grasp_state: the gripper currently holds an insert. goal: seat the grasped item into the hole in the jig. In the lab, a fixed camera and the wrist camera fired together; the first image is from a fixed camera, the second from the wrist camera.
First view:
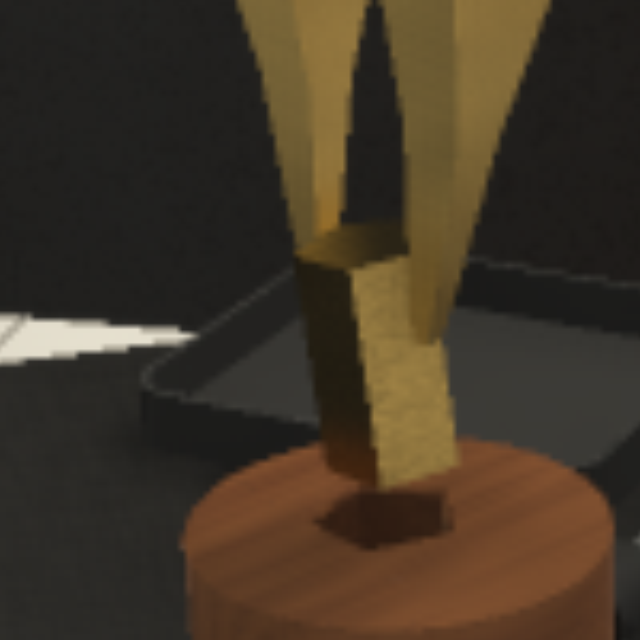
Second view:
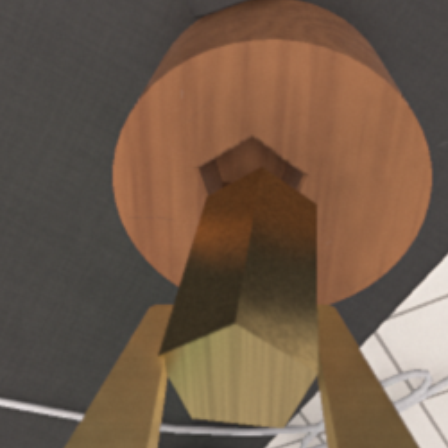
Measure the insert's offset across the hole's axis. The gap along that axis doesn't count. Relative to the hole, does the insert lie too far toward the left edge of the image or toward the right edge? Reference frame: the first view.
It lies too far toward the right edge.
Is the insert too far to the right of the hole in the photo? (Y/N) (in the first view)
Y
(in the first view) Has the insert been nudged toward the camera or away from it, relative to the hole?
Toward it
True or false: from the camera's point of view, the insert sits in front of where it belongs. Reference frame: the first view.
True
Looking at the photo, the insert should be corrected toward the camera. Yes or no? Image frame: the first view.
No
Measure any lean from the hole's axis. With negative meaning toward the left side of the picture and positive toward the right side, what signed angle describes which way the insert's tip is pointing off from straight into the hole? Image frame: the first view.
+5°
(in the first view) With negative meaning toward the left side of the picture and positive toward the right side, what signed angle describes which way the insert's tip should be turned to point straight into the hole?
-5°
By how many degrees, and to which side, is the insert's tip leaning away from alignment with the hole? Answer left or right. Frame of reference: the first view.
5 degrees, right
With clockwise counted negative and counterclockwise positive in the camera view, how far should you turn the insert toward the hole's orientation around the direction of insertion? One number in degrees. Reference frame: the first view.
-2°
